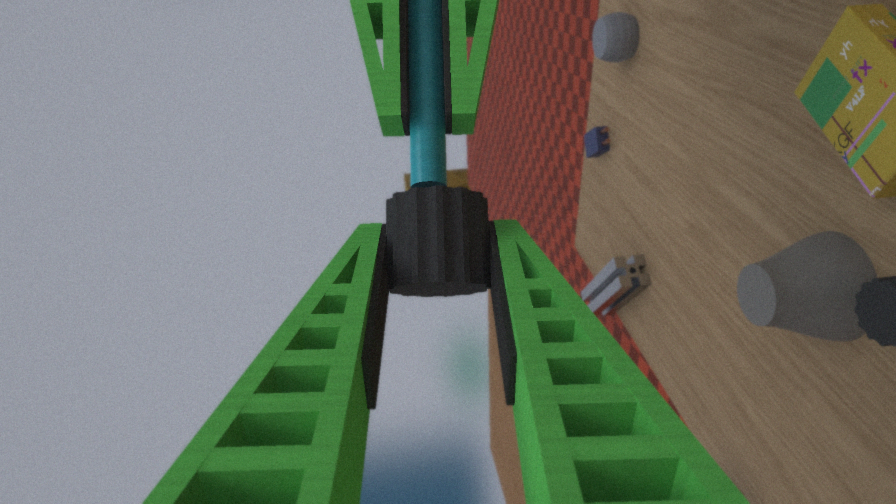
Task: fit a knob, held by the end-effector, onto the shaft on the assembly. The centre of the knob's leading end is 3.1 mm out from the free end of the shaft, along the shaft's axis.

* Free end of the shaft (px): (428, 187)
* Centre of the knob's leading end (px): (436, 201)
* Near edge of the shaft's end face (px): (428, 181)
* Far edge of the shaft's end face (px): (429, 192)
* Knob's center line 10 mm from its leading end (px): (438, 249)
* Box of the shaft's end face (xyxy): [410, 181, 447, 192]
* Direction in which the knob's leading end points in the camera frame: [-0.03, -0.98, 0.21]
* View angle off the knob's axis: 73°
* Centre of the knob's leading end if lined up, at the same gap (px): (429, 201)
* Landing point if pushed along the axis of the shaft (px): (436, 186)
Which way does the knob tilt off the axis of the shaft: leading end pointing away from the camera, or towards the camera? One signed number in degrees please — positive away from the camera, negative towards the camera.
0
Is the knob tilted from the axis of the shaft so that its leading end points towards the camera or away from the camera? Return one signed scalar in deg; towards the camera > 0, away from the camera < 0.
0
